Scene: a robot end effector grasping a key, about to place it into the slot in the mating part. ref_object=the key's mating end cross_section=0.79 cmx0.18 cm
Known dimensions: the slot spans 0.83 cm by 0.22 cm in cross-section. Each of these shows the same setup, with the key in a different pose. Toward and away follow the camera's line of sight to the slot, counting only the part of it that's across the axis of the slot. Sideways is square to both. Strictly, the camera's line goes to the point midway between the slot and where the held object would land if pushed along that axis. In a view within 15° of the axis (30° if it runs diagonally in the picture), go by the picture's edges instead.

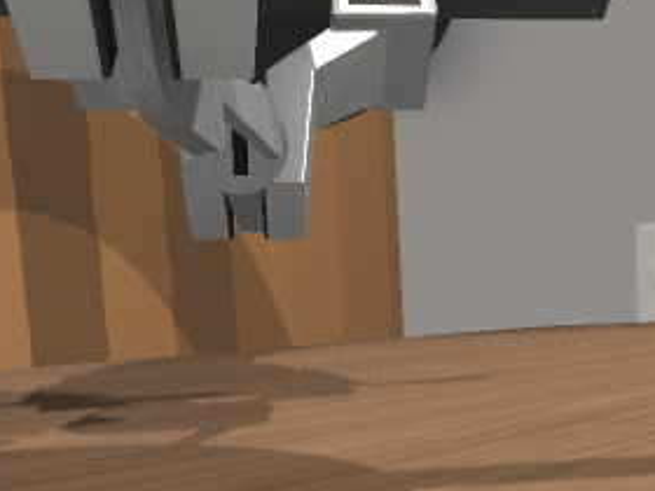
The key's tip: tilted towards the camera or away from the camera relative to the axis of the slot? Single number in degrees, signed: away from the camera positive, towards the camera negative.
2
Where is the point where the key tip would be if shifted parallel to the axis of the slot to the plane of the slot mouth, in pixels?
(277, 151)

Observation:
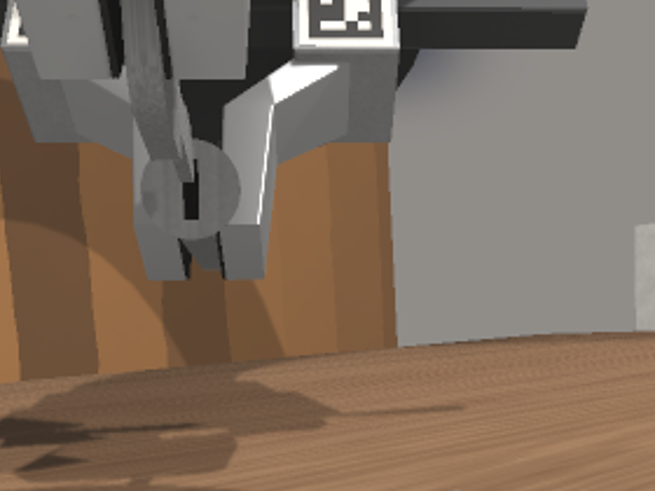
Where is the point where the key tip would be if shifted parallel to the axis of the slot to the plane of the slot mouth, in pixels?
(189, 164)

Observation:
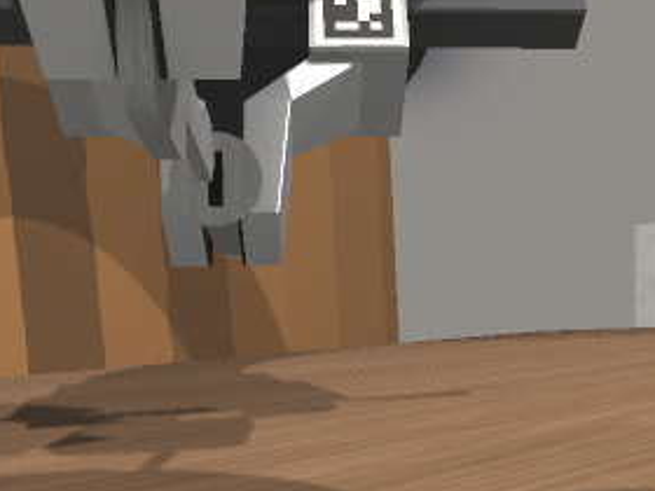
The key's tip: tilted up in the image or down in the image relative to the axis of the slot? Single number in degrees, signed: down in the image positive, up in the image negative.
0
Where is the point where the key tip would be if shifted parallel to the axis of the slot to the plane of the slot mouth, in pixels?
(215, 179)

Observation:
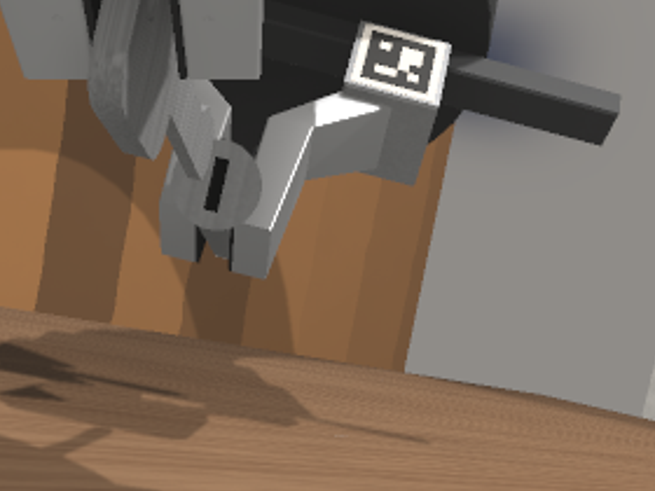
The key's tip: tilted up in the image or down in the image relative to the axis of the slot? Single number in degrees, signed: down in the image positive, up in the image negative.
0
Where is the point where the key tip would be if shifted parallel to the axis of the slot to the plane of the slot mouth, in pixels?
(215, 184)

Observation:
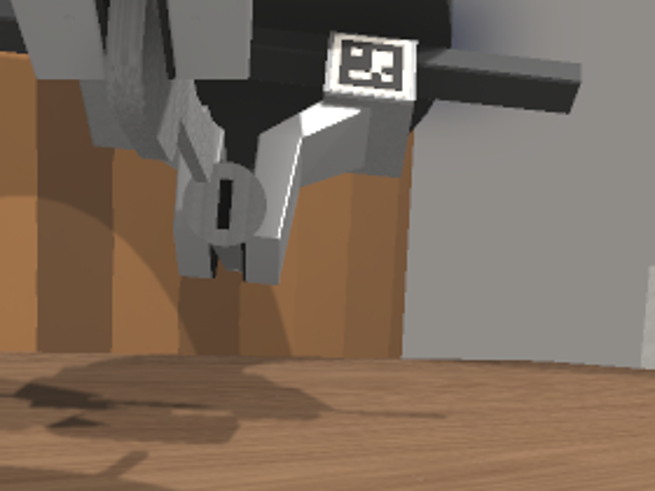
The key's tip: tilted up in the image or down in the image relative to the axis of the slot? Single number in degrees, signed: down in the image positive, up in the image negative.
0
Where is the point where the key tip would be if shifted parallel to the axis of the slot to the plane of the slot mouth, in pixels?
(225, 205)

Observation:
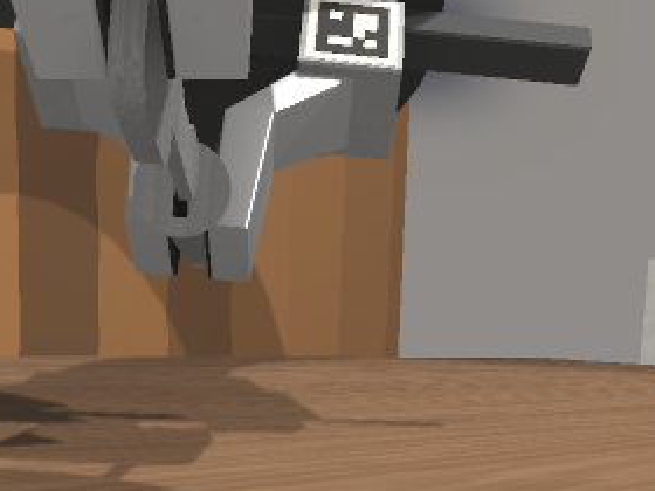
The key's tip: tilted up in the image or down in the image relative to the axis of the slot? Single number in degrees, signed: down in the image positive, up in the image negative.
4
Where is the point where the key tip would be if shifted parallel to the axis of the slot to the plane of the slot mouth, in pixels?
(196, 188)

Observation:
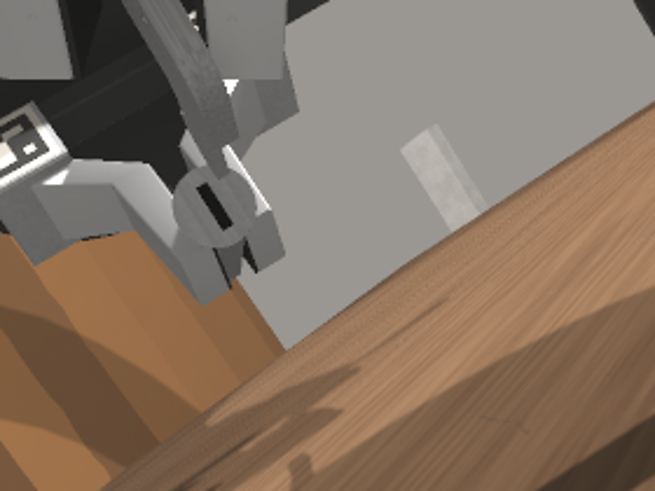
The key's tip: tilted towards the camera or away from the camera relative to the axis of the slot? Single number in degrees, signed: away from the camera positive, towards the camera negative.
4
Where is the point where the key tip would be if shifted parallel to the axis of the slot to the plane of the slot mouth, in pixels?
(212, 213)

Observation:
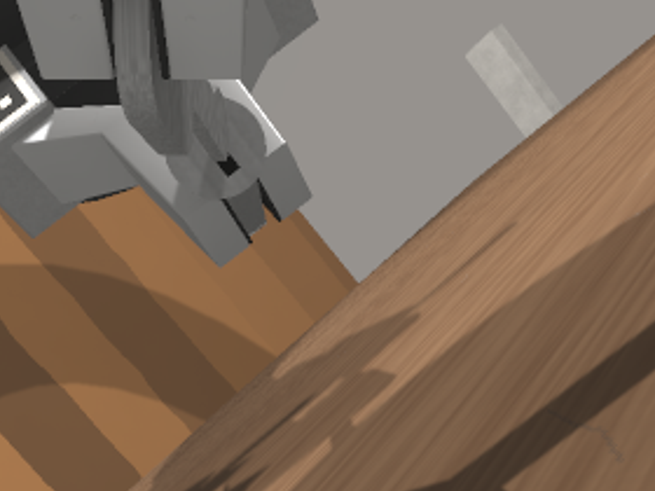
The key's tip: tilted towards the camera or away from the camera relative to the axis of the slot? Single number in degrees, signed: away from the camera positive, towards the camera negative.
2
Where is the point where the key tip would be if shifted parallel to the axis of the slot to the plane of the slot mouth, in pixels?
(222, 136)
